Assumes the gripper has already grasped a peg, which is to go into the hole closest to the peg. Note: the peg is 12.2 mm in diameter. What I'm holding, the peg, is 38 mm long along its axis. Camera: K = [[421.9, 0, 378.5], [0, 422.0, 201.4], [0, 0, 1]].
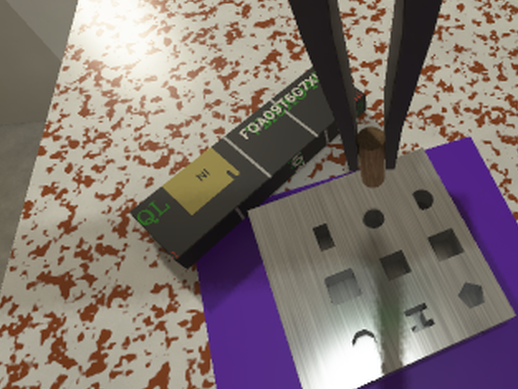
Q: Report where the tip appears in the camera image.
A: x=372, y=177

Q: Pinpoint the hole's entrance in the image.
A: x=373, y=218

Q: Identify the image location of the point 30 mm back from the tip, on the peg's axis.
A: x=371, y=148

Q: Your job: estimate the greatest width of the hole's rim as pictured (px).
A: 21 px

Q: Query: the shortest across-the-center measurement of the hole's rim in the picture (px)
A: 19 px

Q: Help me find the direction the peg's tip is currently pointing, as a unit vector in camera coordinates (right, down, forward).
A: [0.01, 0.39, 0.92]

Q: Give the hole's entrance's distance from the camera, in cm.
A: 25.8 cm

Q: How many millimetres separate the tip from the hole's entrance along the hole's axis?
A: 44.4 mm

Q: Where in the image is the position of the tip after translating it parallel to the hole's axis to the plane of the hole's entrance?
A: x=374, y=213

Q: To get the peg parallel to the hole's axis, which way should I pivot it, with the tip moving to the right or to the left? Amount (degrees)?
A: left, 1°

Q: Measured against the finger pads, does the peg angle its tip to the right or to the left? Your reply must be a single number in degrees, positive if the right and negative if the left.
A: 1

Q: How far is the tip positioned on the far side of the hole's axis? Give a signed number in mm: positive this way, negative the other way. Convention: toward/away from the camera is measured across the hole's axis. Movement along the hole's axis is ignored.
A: 3.1

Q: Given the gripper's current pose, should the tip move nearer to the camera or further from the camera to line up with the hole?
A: nearer

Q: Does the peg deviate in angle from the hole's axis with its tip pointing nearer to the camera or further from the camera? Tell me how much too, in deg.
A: further, 4°
